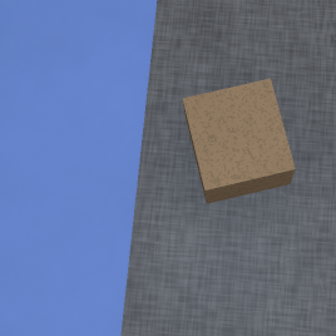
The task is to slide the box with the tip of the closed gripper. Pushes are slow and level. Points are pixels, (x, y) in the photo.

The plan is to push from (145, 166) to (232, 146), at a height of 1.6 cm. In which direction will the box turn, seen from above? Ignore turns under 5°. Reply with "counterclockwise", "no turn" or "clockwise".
no turn
